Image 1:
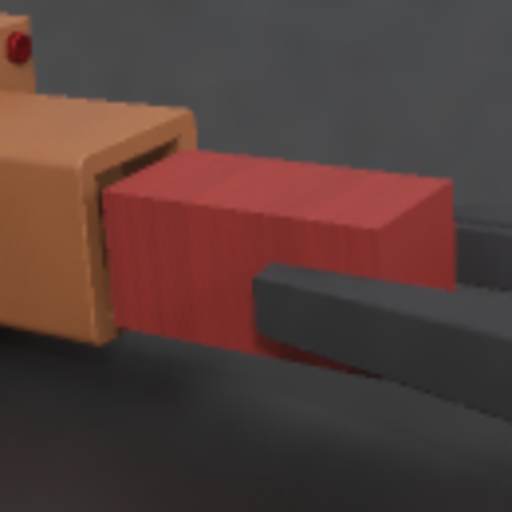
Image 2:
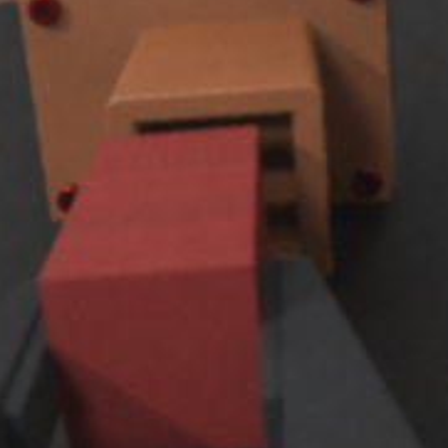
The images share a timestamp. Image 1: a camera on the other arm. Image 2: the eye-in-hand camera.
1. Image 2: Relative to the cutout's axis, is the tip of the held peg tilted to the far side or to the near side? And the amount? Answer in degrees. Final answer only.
0 deg
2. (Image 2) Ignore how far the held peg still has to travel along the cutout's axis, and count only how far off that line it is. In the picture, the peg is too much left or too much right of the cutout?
Too much left
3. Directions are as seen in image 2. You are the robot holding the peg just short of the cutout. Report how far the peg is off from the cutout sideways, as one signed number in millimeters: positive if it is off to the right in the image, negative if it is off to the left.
-5.1 mm
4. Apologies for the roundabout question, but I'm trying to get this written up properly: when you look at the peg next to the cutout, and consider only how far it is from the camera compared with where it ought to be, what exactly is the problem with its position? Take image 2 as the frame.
It's too far from the camera
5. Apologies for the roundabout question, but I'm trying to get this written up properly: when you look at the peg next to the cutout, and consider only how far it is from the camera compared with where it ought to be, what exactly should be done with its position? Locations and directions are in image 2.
Move it closer to the camera
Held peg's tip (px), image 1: (150, 236)
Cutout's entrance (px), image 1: (147, 225)
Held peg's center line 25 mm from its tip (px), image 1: (272, 255)
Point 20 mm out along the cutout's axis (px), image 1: (240, 240)
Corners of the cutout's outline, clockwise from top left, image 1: (98, 178), (182, 139), (191, 269), (110, 314)
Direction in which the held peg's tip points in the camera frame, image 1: [-0.78, -0.13, 0.61]
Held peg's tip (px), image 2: (187, 203)
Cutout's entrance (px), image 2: (221, 193)
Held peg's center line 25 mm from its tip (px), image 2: (175, 269)
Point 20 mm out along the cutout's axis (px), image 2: (215, 241)
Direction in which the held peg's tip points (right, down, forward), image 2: [0.05, -0.38, 0.92]
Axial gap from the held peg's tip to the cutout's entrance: 4.6 mm
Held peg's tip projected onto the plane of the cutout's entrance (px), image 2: (189, 193)
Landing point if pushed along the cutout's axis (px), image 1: (129, 232)
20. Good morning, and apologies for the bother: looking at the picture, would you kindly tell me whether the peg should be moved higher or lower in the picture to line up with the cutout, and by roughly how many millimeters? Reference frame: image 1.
Higher, by 1.7 mm
